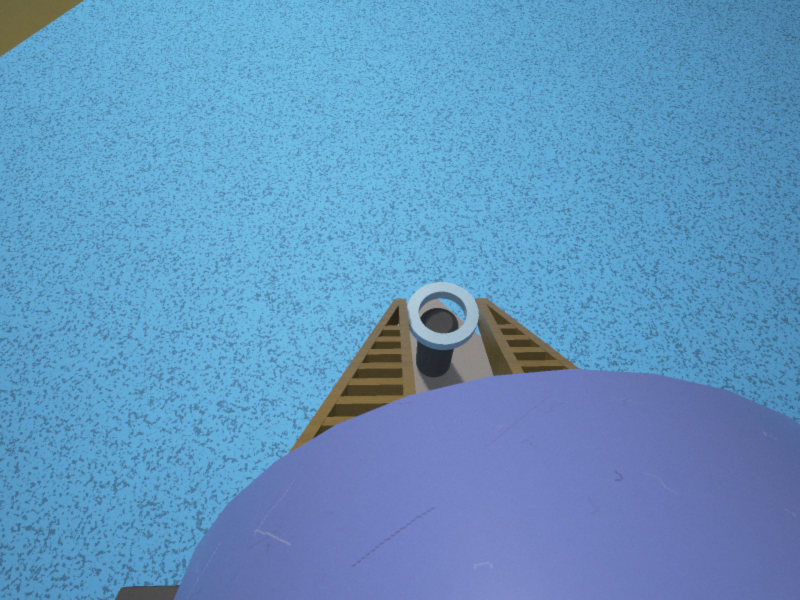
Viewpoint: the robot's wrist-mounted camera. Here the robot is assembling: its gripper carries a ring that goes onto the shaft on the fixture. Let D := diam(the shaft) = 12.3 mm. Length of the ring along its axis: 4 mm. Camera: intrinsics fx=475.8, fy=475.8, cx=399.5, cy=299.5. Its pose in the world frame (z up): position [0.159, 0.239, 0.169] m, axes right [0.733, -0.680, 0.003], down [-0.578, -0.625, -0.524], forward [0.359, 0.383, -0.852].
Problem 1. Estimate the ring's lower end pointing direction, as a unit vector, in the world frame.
[0.01, 0.00, -1.00]
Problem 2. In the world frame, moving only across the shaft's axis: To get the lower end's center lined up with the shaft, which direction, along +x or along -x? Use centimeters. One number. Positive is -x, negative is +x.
+0.08
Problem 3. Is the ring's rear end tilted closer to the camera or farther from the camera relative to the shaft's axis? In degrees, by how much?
0°
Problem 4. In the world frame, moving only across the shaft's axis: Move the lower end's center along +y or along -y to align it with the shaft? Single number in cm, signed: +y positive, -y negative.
+0.02
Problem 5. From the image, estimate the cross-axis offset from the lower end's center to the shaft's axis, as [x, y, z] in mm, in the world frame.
[-0.8, 0.2, 0.0]
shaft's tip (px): (439, 321)
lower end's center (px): (441, 318)
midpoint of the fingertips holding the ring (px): (440, 306)
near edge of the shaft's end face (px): (437, 333)
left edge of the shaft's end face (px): (425, 319)
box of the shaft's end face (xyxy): [425, 310, 452, 334]
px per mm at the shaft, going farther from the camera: 2.9
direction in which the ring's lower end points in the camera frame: [0.01, 0.52, 0.85]
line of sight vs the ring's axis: 29°
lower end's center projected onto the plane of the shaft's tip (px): (441, 320)
